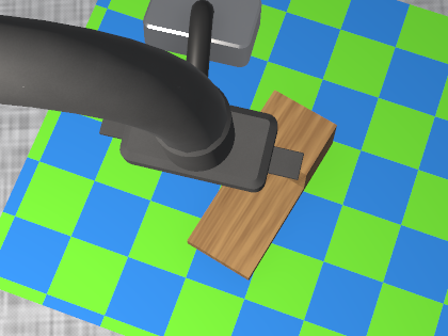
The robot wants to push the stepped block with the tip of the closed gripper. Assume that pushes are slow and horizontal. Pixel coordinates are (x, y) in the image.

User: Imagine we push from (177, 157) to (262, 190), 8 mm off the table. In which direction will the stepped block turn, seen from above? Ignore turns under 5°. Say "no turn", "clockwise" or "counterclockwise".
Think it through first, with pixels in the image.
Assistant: In the image, it goes mostly right.
The center of mass is at (276, 162).
The push's line passes below the center of mass.
Pushing right, below the center of mass, turns it counterclockwise.
Answer: counterclockwise
